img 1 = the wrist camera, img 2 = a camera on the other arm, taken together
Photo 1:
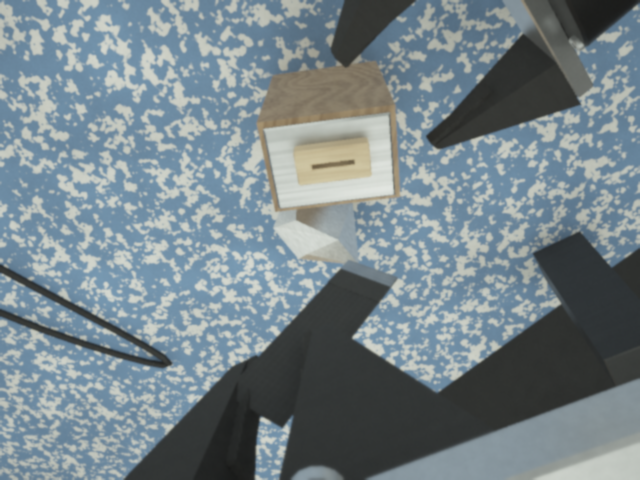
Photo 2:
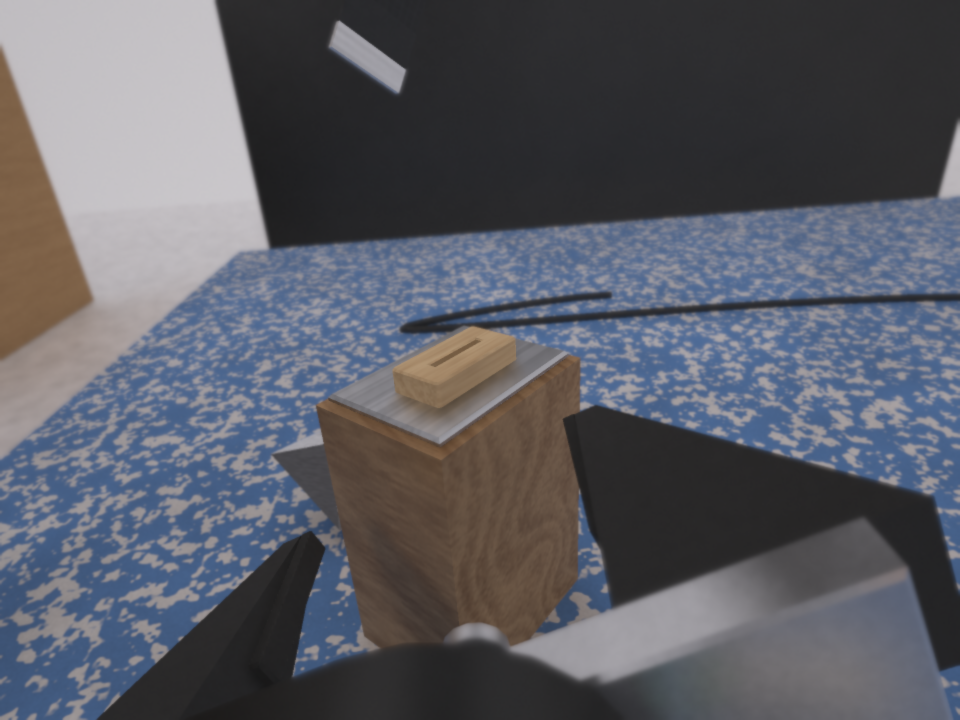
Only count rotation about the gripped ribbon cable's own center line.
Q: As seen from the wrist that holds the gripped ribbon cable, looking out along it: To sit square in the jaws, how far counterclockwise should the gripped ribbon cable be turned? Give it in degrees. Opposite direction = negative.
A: 32
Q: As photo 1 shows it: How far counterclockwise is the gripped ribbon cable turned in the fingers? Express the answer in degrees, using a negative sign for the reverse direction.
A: -32
